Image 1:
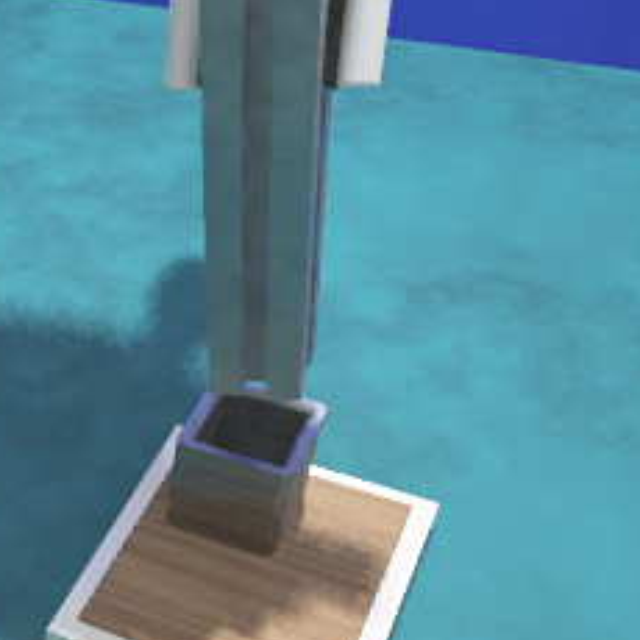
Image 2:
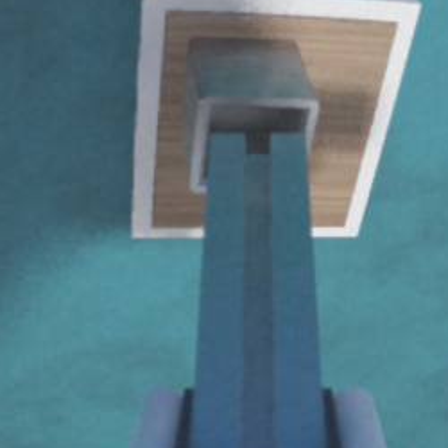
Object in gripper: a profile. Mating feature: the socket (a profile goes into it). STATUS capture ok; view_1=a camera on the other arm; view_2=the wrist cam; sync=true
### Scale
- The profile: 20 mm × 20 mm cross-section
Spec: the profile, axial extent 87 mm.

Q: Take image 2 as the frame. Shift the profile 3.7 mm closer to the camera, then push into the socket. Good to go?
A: Not yet. That move goes the wrong way. Tilt the profile's back end 8° right, pivoting on its tip. Turn it 8° clockwise, as seen from its back end. Shift the profile 3.7 mm farther from the camera. Then slide it straight in.
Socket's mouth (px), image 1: (252, 423)
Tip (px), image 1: (262, 369)
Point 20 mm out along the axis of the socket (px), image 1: (267, 353)
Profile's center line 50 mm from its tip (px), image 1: (266, 158)
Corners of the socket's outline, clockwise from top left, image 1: (224, 385), (311, 409), (282, 464), (192, 436)
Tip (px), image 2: (258, 170)
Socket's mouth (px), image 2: (252, 147)
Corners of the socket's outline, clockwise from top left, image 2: (211, 109), (304, 111), (290, 183), (203, 182)
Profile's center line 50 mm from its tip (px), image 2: (258, 354)
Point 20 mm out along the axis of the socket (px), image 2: (265, 204)
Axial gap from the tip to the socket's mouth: 12.6 mm
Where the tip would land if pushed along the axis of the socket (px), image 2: (250, 135)
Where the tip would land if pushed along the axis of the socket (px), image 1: (253, 413)
